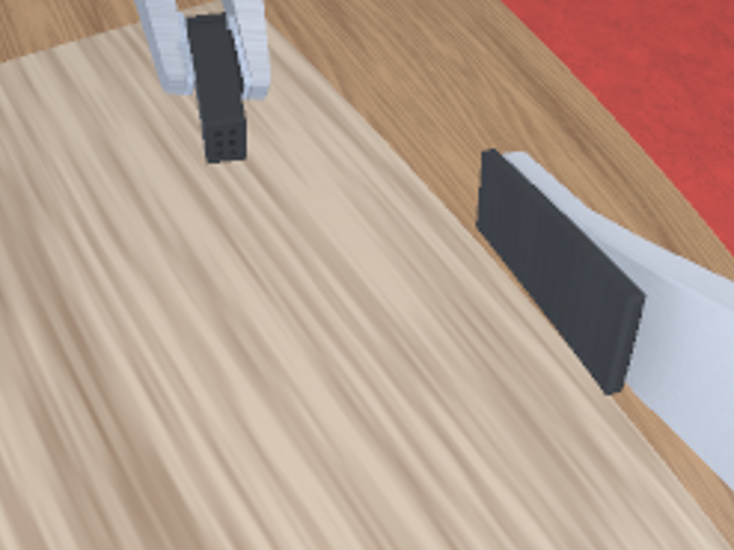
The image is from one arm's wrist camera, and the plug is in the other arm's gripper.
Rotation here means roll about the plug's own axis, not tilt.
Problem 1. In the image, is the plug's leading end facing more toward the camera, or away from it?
Toward

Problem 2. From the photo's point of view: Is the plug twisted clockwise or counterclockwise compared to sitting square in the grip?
Counterclockwise

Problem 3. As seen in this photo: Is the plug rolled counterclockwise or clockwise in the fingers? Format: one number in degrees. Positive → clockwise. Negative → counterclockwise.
-14

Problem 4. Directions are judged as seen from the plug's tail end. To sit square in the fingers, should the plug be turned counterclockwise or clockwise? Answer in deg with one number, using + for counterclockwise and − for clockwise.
14
